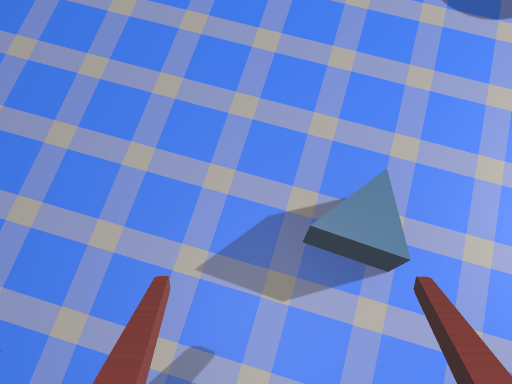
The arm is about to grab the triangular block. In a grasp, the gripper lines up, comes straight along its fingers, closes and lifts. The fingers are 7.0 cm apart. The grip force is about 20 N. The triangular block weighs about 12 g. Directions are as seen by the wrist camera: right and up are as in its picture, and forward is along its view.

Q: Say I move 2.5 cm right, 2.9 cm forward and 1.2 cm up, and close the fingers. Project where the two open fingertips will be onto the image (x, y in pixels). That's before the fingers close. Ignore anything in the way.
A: [257, 231] and [457, 231]

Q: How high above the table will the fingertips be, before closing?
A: 1.8 cm

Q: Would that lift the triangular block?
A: Yes.

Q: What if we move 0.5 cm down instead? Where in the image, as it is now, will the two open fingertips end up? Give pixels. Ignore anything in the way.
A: [169, 298] and [414, 298]

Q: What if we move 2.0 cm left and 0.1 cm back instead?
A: [98, 282] and [344, 283]

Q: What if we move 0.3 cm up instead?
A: [169, 271] and [414, 272]
